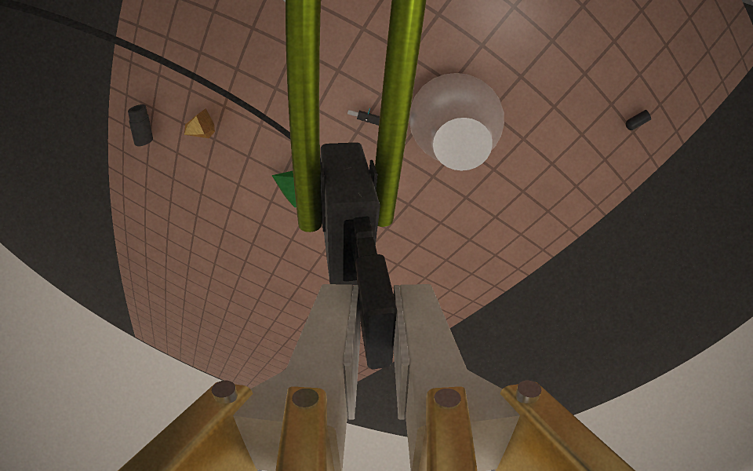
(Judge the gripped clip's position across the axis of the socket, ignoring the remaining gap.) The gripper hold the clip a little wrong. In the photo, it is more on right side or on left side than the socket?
Right side
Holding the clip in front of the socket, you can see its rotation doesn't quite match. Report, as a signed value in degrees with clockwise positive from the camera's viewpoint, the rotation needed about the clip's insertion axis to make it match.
+4.6 degrees
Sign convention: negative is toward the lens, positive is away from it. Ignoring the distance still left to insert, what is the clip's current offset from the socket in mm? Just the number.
-2
